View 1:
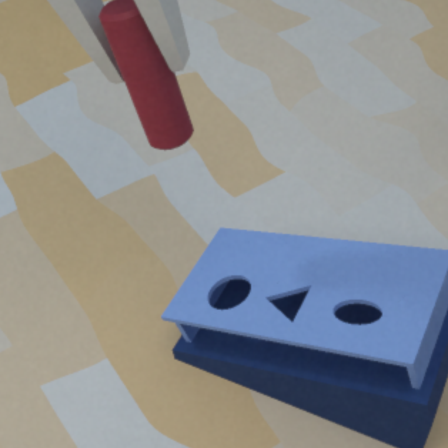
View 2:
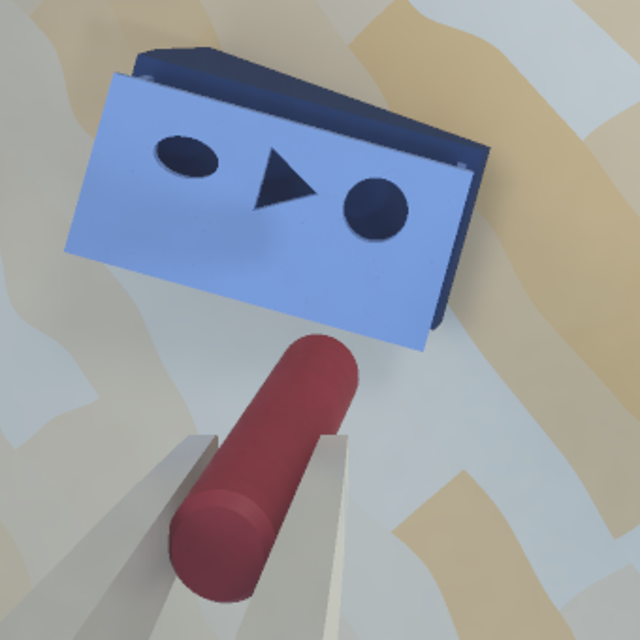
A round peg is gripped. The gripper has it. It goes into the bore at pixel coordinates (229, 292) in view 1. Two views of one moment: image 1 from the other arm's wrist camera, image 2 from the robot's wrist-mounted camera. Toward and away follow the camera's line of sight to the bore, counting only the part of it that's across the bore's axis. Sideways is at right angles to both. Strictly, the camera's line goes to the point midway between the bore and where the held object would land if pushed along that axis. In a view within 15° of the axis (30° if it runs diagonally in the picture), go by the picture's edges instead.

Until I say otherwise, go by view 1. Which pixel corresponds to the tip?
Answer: x=172, y=138
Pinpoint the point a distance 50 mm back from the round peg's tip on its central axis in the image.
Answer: x=128, y=18
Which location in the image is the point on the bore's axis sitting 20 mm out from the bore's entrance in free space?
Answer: x=214, y=262
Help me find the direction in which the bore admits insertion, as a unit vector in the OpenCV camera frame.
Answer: [0.29, 0.69, 0.66]
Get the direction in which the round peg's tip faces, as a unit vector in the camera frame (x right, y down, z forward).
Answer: [0.20, 0.71, 0.68]
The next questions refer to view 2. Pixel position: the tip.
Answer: x=321, y=371
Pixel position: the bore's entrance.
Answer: x=375, y=210
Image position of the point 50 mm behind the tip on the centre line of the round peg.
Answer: x=231, y=529
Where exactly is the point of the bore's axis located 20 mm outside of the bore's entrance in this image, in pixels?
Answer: x=366, y=231
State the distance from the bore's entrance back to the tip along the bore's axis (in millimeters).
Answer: 79 mm
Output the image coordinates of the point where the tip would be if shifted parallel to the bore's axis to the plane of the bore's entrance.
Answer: x=370, y=246
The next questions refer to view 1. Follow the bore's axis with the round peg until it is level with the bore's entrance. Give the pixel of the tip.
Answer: x=237, y=273
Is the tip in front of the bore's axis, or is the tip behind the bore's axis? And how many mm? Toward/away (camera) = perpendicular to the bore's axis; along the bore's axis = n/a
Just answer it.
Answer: behind, 9 mm
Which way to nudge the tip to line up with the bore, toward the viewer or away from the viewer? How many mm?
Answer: toward, 9 mm
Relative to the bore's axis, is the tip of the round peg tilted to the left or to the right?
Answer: left
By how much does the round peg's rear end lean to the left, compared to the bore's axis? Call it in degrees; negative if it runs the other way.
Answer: -5
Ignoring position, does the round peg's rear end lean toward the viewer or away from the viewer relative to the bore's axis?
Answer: toward
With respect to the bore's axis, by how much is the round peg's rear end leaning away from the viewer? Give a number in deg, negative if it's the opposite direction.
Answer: -2
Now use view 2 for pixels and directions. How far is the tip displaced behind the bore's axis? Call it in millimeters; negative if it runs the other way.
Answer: 12
